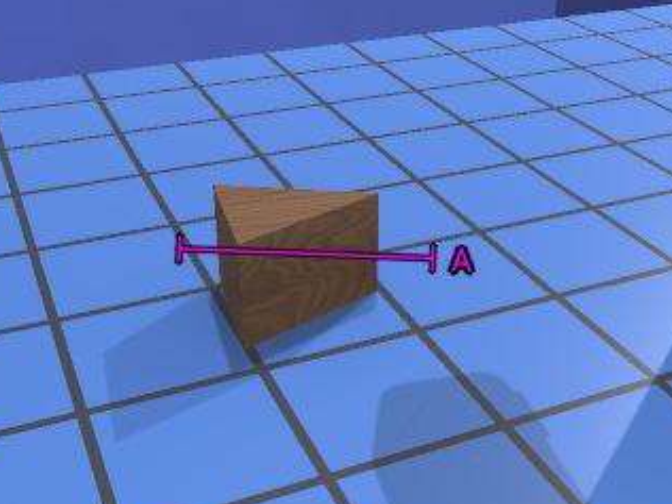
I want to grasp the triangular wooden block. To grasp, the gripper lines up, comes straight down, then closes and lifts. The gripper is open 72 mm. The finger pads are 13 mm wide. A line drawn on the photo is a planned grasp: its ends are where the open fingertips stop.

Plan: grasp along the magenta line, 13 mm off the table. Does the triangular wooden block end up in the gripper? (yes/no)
yes
